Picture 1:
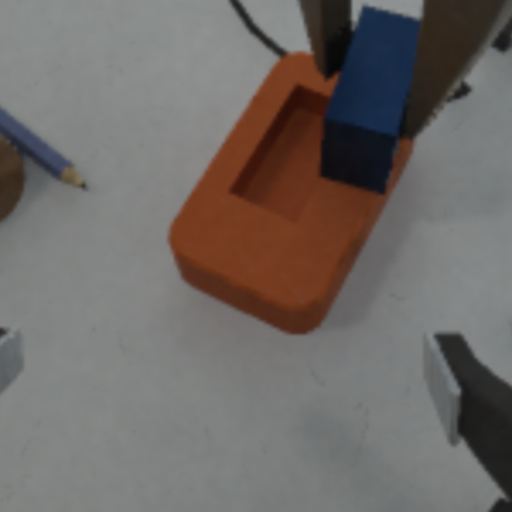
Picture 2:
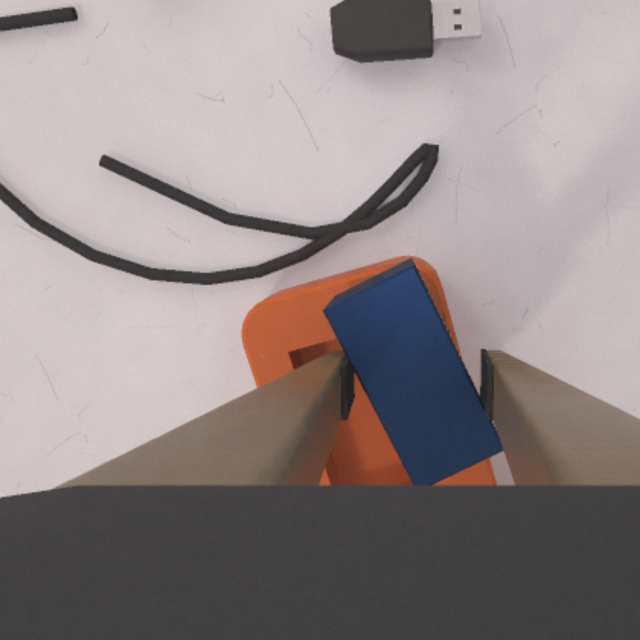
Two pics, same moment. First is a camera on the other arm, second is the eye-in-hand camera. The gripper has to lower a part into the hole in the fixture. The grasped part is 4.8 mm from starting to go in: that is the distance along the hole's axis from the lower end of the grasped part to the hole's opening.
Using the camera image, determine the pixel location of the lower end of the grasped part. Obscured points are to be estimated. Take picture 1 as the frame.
(369, 129)
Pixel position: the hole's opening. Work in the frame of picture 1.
(296, 149)
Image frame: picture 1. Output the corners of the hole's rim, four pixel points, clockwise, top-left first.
(296, 83), (360, 109), (295, 223), (227, 192)
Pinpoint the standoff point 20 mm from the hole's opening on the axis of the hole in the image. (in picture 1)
(294, 115)
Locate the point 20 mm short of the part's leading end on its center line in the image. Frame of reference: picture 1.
(375, 93)
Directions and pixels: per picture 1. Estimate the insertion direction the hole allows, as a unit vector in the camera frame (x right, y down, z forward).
[0.01, 0.46, 0.89]
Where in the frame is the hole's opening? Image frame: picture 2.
(358, 424)
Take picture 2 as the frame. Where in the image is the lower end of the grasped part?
(412, 355)
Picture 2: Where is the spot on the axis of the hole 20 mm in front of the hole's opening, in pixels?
(352, 448)
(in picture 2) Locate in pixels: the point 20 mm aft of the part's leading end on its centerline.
(414, 370)
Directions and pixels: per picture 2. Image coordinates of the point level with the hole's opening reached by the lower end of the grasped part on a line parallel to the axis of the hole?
(413, 351)
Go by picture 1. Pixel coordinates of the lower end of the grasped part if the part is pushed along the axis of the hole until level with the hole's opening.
(368, 137)
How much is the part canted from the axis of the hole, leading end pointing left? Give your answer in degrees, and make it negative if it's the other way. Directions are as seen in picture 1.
2
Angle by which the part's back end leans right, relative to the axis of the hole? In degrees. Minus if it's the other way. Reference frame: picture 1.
2
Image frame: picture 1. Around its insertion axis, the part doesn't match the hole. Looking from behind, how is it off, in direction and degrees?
Counter-clockwise by 11°
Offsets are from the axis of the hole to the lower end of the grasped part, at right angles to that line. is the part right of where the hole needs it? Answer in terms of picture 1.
yes
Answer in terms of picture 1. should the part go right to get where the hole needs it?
no
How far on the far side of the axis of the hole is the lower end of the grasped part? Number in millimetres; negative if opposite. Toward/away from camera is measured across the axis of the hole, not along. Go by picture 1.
5
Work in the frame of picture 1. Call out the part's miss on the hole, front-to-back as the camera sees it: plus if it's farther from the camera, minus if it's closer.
+5 mm
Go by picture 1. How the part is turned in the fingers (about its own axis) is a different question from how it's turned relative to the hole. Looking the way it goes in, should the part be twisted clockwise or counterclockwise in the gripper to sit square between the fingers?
It should be twisted clockwise in the gripper.
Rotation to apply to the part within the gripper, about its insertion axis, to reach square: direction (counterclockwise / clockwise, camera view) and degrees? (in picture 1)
clockwise, 26°
